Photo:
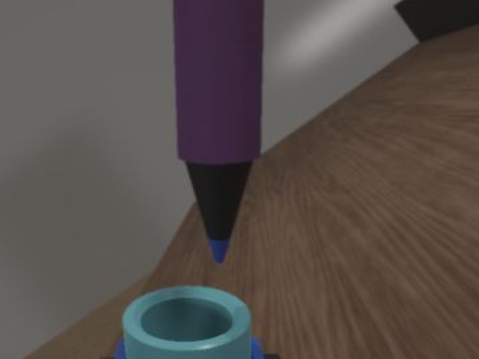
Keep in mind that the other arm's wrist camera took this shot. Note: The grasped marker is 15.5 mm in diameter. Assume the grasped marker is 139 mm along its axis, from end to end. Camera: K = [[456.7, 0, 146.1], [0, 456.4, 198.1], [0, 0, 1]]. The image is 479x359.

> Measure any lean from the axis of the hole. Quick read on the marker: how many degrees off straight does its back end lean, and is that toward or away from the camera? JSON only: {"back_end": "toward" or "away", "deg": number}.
{"back_end": "toward", "deg": 2}

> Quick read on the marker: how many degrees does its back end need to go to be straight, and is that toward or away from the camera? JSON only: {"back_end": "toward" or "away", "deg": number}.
{"back_end": "away", "deg": 2}

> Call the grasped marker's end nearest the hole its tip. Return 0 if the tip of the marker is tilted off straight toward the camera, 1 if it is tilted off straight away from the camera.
1

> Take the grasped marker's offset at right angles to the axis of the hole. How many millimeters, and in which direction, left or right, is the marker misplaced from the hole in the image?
7 mm, right

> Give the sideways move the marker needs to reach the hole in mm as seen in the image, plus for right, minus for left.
-7 mm

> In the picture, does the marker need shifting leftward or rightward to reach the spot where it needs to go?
It needs shifting leftward.

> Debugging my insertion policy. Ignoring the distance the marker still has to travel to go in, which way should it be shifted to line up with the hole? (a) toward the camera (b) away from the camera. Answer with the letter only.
a

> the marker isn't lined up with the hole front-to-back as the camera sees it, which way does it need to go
forward, toward the camera
